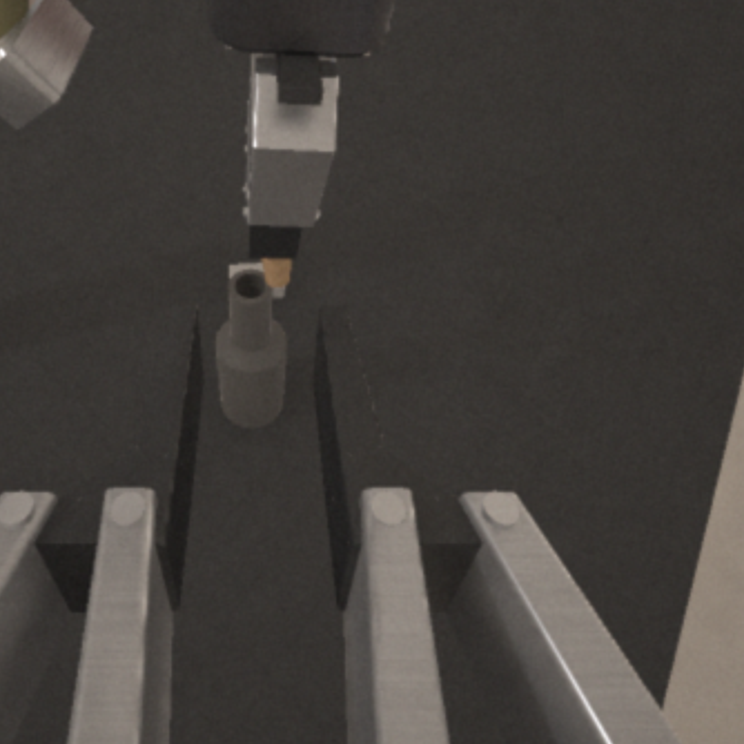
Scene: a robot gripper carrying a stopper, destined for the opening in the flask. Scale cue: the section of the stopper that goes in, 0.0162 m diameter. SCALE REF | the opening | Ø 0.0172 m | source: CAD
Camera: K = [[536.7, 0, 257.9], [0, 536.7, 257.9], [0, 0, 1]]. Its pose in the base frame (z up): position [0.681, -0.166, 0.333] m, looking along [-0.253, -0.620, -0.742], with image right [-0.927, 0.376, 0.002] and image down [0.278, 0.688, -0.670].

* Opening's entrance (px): x=250, y=285
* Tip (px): x=277, y=278
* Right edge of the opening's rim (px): x=266, y=286
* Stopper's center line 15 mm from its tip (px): x=276, y=259
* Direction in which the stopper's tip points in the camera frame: [0.07, 0.67, 0.74]
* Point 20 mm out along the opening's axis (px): x=250, y=260
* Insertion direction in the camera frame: [0.00, 0.67, 0.74]
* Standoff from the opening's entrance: 0.6 mm
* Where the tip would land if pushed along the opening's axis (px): x=277, y=278
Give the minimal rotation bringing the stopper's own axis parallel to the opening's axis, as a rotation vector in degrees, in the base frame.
[-2, -4, 0]
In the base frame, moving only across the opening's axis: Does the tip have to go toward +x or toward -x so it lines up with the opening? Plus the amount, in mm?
+x, 15.3 mm
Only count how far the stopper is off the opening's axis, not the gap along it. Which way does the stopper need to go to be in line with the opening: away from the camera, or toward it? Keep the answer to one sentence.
It needs to go toward the camera.
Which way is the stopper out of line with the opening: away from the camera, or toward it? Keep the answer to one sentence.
It is out of line away from the camera.
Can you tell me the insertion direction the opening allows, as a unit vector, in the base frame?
[0.00, 0.00, -1.00]
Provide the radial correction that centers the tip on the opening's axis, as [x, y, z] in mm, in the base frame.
[15.3, -1.1, 0.0]
